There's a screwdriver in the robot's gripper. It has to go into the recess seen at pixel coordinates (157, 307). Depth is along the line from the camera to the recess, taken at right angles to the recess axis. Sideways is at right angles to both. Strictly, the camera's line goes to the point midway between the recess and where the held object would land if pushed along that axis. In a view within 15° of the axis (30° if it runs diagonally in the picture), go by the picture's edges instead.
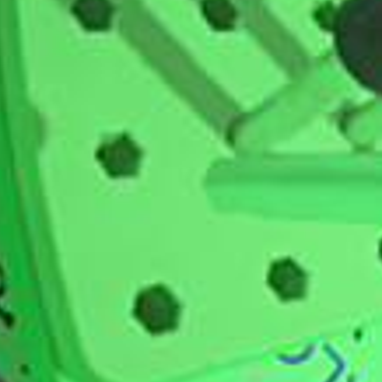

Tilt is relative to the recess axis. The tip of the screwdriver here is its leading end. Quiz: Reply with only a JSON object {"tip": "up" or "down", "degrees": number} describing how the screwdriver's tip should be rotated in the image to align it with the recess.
{"tip": "down", "degrees": 20}
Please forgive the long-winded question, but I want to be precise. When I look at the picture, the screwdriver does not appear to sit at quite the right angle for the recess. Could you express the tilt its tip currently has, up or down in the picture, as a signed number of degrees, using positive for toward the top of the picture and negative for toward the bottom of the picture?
+20°
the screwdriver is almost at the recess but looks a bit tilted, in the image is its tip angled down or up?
its tip is angled up.
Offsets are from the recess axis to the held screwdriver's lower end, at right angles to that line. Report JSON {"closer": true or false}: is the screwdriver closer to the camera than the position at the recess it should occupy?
{"closer": false}
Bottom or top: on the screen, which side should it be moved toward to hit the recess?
bottom
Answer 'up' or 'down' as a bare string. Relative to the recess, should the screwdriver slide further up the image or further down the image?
down
